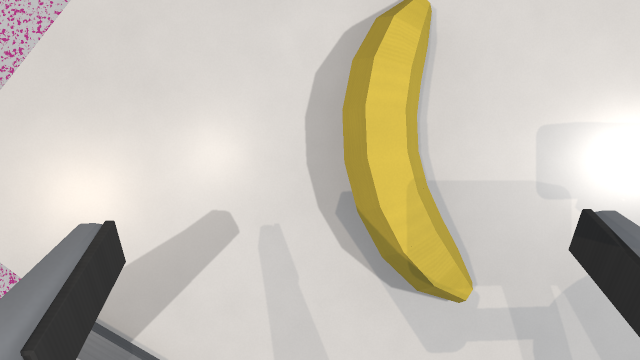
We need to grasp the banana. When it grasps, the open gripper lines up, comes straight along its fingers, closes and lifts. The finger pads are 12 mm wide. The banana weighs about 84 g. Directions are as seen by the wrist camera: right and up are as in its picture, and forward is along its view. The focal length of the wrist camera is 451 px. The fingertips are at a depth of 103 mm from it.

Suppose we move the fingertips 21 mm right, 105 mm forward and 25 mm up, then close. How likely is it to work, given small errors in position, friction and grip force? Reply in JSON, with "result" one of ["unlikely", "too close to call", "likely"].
{"result": "likely"}
